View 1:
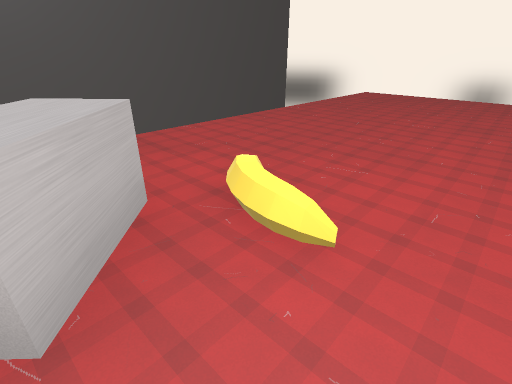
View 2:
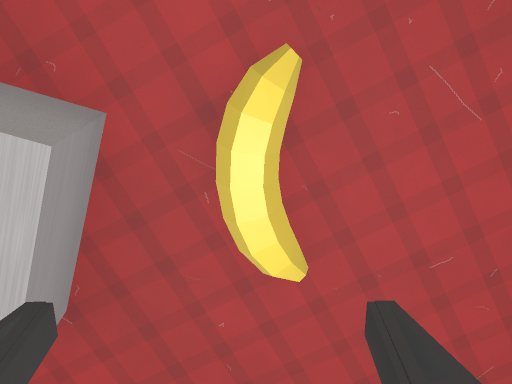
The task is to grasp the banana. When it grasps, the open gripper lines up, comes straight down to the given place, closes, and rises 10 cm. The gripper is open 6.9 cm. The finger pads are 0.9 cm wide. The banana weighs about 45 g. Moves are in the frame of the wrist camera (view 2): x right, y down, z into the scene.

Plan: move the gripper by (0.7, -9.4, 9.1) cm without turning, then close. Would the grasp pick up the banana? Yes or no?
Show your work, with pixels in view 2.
Open fingertips: (162, 30) and (331, 30)
Their height above the table: 1.5 cm
Way in: clear.
Between the pads: nothing. They close 0.9 cm to the side of it.
Answer: No

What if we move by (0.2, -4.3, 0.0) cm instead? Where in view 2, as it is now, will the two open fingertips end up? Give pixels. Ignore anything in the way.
(63, 124) and (372, 123)

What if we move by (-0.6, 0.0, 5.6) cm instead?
(103, 276) and (309, 275)
